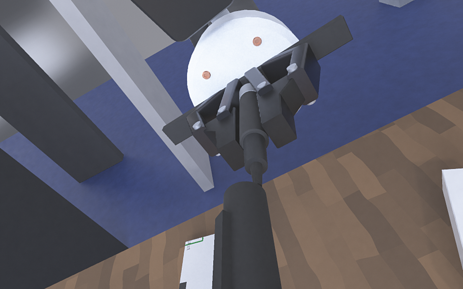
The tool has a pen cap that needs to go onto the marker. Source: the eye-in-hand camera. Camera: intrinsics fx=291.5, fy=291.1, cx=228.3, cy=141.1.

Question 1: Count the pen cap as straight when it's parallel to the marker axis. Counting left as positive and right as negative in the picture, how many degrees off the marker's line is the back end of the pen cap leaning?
-2°
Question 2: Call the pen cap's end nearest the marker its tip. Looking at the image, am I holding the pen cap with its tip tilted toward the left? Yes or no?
Yes
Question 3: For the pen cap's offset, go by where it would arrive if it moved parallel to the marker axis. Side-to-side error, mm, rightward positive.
-4.2 mm
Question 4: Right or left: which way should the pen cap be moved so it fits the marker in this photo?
right
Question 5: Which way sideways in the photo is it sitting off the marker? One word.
left
